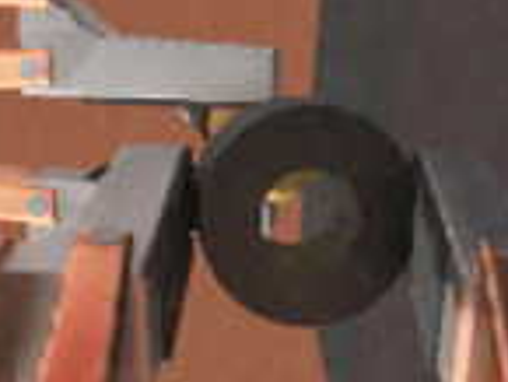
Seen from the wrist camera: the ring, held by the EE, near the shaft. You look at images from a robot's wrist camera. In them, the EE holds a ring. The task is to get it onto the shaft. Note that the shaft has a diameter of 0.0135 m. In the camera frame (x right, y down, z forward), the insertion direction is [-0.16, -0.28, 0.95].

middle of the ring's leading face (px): (291, 199)
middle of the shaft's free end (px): (282, 163)
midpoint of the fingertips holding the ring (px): (300, 204)
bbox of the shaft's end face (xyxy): [253, 133, 311, 192]
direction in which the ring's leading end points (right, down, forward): [-0.16, -0.28, 0.95]
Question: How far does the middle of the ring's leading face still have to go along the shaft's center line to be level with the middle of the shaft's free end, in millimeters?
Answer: Can't tell exactly from nearly end-on: roughly 0 to 17 mm. A look from the side would settle it.
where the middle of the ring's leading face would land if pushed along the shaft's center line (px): (284, 191)
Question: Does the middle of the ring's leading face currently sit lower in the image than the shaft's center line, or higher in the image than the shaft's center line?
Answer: lower
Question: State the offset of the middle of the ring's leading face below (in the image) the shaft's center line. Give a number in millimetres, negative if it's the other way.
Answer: +5
